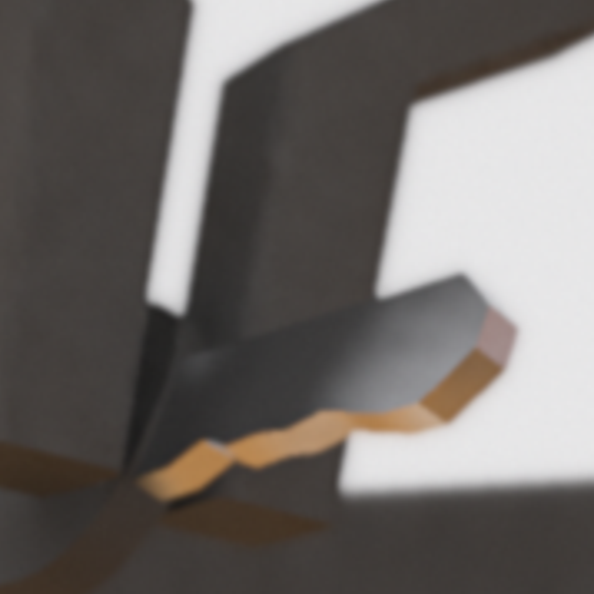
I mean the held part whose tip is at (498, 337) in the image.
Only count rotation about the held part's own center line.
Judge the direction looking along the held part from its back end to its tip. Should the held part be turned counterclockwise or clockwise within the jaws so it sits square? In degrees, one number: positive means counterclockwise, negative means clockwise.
-15
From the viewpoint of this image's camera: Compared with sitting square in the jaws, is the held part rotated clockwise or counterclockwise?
Clockwise
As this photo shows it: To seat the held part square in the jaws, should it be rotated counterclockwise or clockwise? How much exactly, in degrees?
Counterclockwise, 15 degrees
